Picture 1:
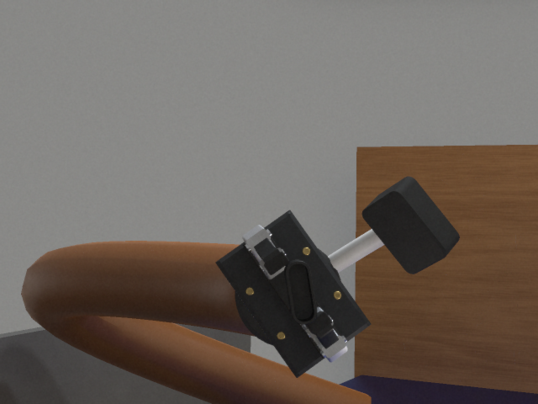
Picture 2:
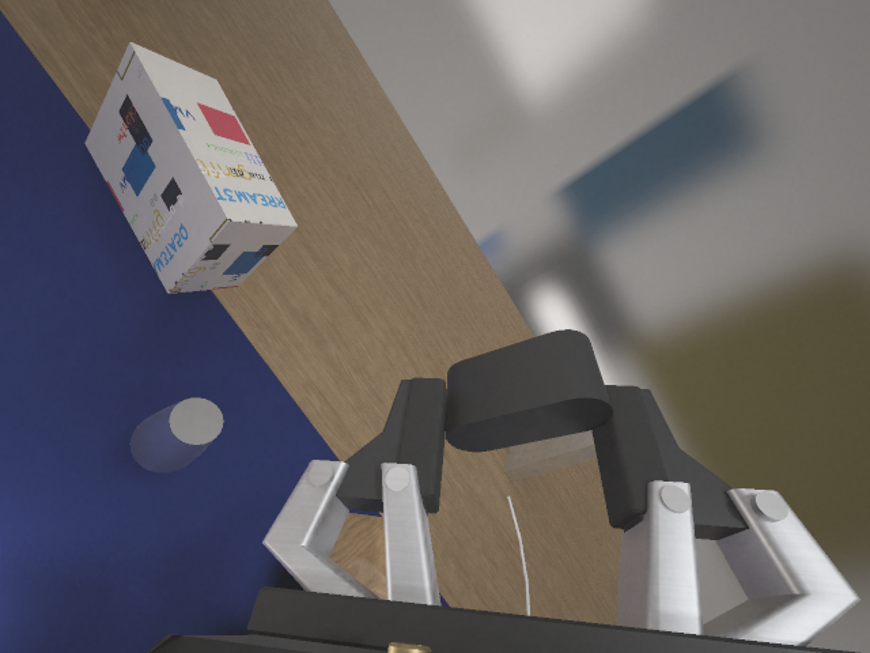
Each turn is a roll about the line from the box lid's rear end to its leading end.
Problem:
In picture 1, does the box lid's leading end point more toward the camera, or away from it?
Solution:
toward

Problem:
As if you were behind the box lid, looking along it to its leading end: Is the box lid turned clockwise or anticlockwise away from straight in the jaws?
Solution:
anticlockwise

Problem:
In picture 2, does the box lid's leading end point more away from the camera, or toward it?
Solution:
away

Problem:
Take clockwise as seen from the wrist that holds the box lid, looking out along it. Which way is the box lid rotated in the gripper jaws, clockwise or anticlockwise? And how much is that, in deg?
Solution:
anticlockwise, 26.1°
